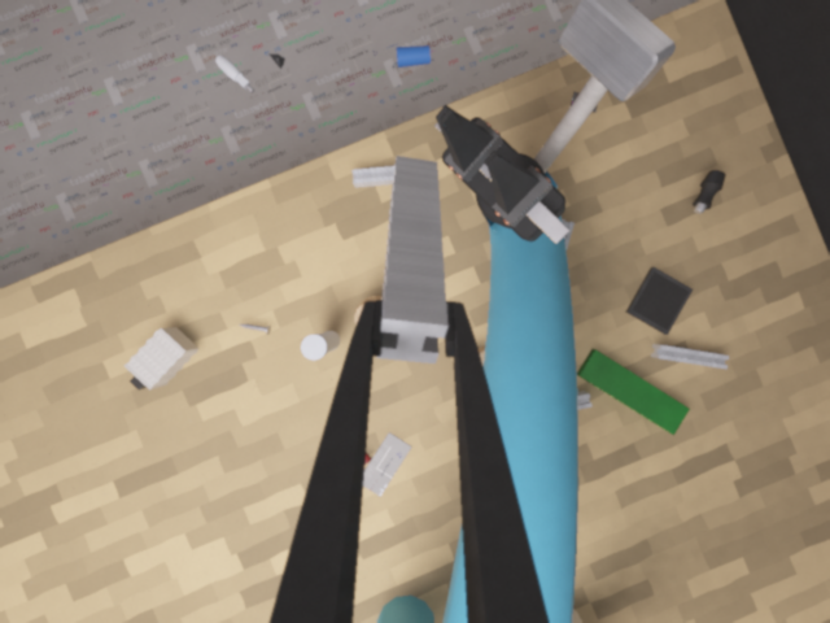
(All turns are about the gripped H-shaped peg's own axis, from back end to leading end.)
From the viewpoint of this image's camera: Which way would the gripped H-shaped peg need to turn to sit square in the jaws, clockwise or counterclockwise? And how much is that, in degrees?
8° counterclockwise
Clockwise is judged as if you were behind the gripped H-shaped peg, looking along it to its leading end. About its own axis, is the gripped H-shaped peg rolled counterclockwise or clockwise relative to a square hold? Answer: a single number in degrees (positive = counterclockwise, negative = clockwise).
-8
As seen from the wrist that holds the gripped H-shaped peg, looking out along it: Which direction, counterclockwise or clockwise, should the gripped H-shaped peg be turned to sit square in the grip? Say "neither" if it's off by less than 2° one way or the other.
Counterclockwise
